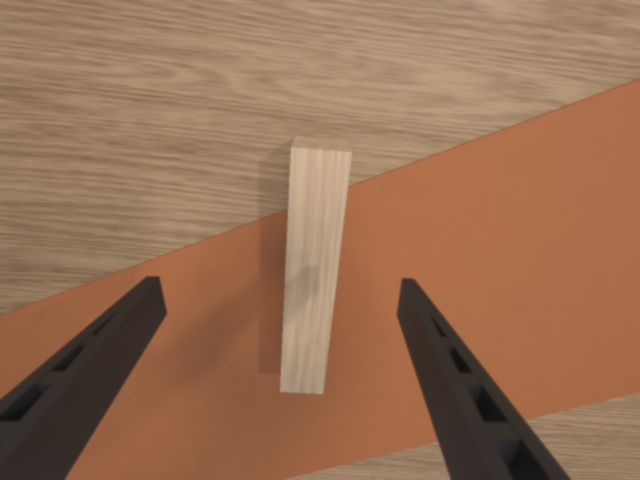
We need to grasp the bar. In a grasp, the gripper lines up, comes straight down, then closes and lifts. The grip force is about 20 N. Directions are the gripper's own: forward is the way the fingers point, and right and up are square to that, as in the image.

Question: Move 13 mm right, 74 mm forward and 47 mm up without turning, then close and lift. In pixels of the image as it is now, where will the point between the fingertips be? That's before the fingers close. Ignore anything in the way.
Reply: (322, 114)

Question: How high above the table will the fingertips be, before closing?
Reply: 8 mm

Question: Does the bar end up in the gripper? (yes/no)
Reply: no
